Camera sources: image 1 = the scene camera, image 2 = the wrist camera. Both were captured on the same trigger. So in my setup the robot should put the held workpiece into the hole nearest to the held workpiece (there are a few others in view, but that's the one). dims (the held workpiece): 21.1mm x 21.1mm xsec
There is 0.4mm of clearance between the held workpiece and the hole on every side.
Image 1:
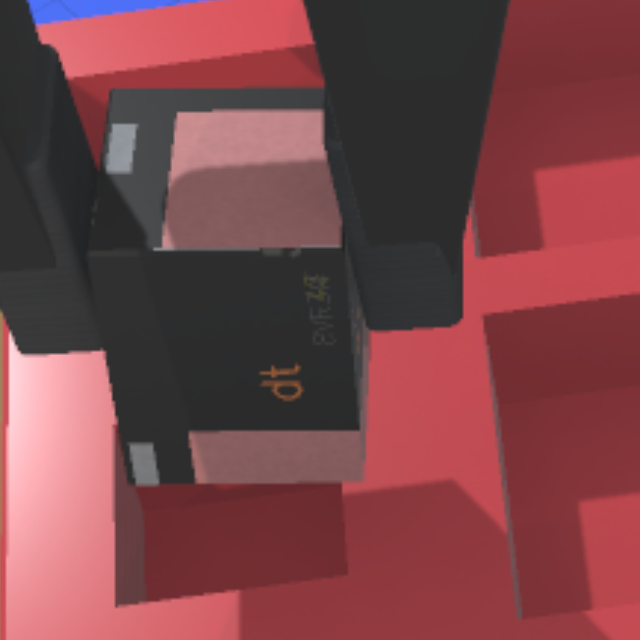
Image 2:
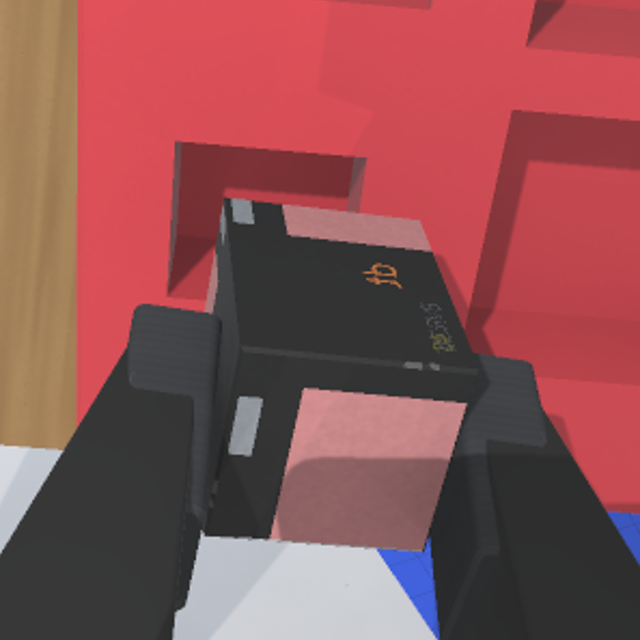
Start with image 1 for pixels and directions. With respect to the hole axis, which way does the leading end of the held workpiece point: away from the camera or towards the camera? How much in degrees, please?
3° towards

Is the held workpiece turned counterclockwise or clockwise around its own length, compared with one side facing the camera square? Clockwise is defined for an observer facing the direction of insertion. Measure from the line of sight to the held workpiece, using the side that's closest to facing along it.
clockwise

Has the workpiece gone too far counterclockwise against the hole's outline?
No
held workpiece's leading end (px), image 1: (253, 401)
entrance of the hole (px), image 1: (227, 498)
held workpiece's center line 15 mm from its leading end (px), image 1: (238, 281)
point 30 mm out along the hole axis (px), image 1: (162, 289)
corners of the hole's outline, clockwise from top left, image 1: (112, 425), (334, 394), (348, 575), (115, 607)
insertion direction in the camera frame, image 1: [0.09, 0.55, 0.83]
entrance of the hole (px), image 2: (263, 230)
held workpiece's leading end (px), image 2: (304, 292)
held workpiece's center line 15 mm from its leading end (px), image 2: (320, 371)
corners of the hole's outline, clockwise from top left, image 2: (174, 141), (367, 157), (344, 312), (166, 297)
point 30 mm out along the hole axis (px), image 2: (255, 396)
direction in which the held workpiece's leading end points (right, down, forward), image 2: [-0.08, -0.46, 0.88]
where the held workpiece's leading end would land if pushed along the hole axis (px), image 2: (304, 229)
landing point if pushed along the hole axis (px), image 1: (277, 486)
